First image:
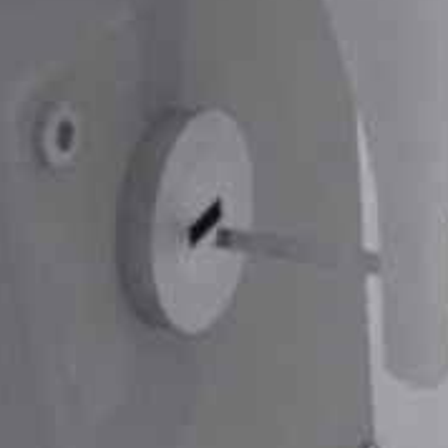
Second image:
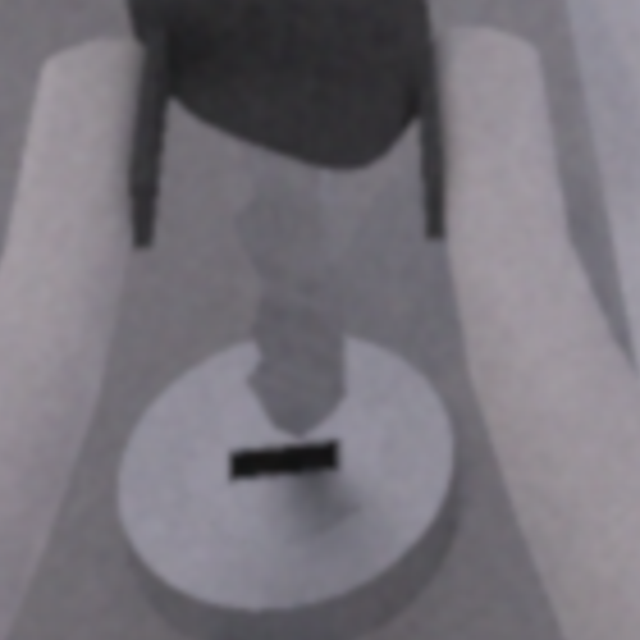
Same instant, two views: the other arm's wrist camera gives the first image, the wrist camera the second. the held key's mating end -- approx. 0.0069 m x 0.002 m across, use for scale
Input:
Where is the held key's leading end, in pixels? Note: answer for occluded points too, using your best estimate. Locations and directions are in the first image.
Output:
(221, 237)
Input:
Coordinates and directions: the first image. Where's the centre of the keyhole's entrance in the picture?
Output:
(205, 222)
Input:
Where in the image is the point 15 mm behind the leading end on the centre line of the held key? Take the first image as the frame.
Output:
(361, 261)
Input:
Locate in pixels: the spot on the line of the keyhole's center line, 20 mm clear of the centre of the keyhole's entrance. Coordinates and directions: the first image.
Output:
(402, 243)
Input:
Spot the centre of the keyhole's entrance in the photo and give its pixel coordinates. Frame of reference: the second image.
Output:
(285, 460)
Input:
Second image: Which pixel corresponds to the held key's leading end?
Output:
(294, 422)
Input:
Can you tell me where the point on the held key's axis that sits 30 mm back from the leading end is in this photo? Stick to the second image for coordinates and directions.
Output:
(273, 34)
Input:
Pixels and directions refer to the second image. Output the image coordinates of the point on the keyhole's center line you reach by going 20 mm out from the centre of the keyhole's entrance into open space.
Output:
(240, 212)
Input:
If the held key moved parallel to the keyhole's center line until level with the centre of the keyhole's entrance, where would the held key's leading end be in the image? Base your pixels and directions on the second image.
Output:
(299, 446)
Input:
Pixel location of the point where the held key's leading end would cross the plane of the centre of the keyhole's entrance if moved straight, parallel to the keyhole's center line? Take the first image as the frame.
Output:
(202, 235)
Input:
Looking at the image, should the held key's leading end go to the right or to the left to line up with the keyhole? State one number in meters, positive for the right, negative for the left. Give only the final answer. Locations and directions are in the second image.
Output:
-0.0011
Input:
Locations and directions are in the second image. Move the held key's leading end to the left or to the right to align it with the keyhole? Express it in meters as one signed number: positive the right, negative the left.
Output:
-0.0011
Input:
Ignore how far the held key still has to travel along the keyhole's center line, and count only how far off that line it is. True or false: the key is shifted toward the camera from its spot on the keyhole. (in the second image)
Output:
False
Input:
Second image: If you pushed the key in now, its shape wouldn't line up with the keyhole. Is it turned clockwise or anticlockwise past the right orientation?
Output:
It's turned clockwise past it.
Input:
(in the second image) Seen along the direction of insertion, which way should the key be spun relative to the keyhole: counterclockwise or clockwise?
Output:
It should be spun counterclockwise.
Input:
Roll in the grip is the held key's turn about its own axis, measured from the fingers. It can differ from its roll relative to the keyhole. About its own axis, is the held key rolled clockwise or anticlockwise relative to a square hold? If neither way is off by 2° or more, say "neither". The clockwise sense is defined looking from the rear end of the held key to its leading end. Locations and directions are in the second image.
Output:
clockwise
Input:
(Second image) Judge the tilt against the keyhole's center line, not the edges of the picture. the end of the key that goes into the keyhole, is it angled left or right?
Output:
left
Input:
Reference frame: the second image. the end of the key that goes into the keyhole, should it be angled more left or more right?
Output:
right
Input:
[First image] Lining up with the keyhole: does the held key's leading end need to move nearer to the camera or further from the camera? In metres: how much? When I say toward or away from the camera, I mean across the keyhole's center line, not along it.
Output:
further, 0.0003 m
